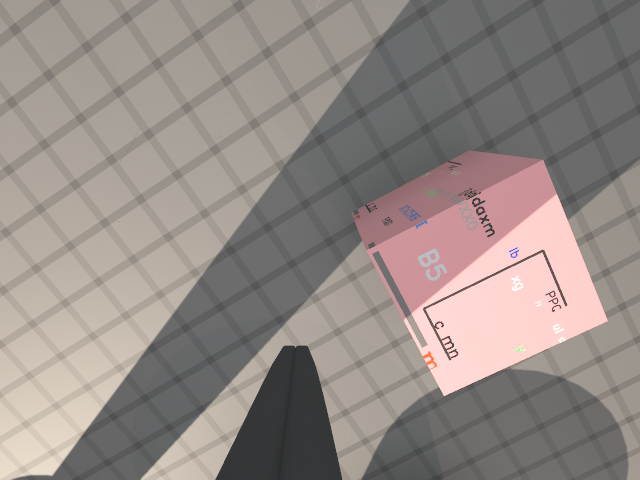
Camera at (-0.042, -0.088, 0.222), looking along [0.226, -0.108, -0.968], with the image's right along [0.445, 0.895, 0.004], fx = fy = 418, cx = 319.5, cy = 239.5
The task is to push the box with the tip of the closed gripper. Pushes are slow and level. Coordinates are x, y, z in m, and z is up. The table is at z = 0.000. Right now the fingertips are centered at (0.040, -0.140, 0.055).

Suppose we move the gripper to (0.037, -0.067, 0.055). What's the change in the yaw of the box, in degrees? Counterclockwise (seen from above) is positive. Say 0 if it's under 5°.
0
